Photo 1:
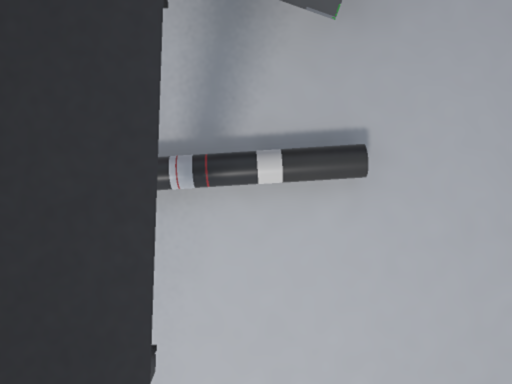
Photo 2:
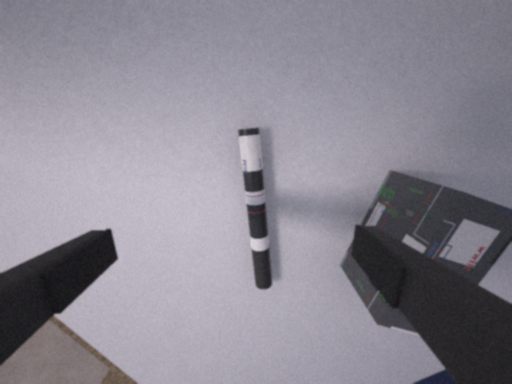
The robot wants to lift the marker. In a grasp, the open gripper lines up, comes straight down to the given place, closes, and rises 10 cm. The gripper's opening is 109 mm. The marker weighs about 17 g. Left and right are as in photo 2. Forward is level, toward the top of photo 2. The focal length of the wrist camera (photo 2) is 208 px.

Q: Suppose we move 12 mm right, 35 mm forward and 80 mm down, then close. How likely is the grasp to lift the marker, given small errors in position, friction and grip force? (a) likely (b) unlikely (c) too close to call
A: a

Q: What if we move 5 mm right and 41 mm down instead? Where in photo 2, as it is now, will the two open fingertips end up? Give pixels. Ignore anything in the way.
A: (163, 210) and (331, 207)

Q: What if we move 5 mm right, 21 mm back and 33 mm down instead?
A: (163, 245) and (333, 242)

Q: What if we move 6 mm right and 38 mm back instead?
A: (140, 309) and (353, 306)

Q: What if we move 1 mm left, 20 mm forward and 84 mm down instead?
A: (175, 167) and (308, 165)

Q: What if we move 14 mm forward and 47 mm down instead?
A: (157, 187) and (323, 184)

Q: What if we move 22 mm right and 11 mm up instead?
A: (152, 257) and (417, 253)

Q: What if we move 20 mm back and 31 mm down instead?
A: (152, 246) and (326, 243)

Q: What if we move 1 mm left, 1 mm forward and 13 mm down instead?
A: (129, 228) and (339, 224)
